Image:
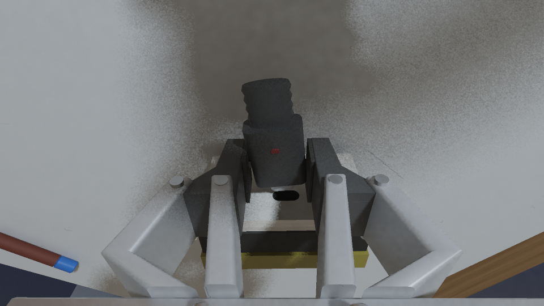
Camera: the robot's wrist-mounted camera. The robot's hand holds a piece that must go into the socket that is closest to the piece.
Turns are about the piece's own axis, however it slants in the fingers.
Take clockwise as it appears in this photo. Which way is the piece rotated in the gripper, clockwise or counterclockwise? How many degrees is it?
0.2 degrees counterclockwise
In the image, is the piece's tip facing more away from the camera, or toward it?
Away
